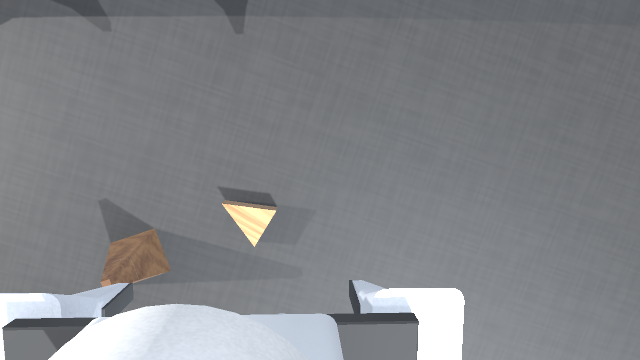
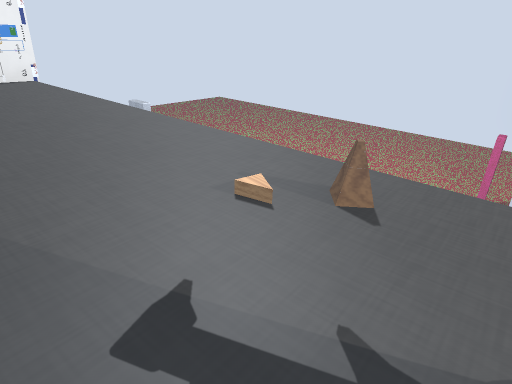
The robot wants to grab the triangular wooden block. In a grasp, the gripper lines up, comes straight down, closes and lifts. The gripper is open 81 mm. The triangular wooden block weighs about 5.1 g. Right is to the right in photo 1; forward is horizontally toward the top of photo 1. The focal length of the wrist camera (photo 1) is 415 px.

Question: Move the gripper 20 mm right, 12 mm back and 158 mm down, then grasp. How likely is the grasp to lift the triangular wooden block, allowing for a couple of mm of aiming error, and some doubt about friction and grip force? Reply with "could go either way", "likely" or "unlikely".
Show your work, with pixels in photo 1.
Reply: Open fingertips: (244, 224) and (351, 224)
Their height above the table: 7 mm
Way in: a finger hits the triangular wooden block at (242, 223).
Answer: unlikely

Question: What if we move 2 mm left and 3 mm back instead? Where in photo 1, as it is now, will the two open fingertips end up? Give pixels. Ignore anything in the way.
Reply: (129, 297) and (344, 295)

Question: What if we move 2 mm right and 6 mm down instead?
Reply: (143, 284) and (351, 282)

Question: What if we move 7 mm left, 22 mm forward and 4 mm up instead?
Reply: (103, 235) and (330, 234)

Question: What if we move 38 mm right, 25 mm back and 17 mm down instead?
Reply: (244, 329) and (431, 326)

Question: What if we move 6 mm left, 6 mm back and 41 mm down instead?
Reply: (155, 268) and (326, 266)

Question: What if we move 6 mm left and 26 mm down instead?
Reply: (143, 267) and (328, 265)

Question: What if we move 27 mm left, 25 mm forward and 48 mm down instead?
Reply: (113, 202) and (283, 202)
